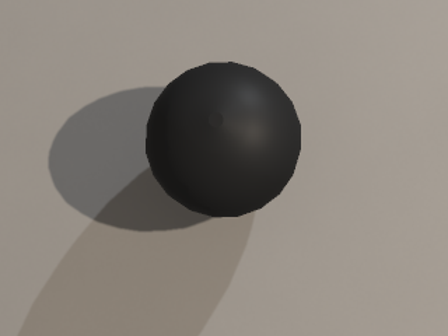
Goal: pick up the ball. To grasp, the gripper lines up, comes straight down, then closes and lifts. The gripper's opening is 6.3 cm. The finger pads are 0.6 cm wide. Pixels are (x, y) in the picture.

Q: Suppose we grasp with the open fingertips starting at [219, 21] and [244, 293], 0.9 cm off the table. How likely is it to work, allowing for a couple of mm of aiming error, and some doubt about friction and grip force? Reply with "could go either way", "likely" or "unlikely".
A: likely
